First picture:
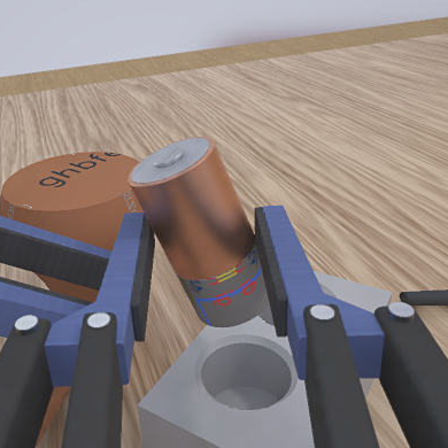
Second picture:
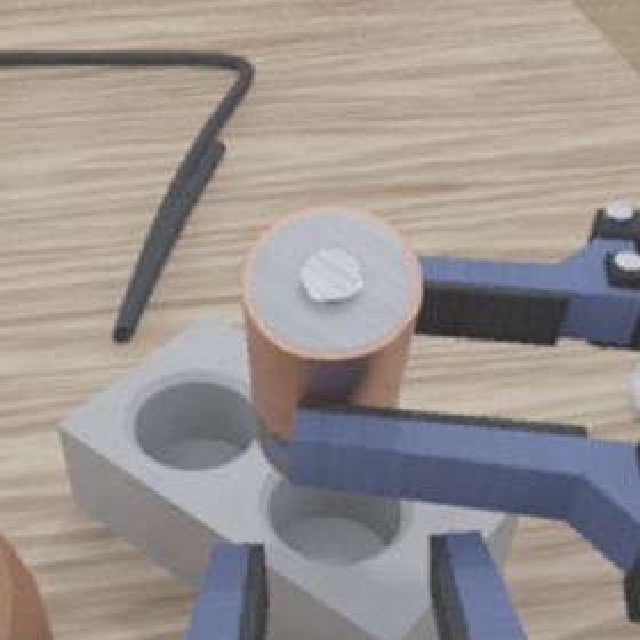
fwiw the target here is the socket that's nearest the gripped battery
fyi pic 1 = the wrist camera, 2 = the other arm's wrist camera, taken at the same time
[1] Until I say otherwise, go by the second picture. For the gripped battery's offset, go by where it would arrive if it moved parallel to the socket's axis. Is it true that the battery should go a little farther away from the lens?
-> Yes
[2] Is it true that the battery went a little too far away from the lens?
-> No
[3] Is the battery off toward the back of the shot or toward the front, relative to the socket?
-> Toward the front
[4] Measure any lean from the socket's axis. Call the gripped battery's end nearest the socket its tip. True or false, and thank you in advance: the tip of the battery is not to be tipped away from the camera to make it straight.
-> True
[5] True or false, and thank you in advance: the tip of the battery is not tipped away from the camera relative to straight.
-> False
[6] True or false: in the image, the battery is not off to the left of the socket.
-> False
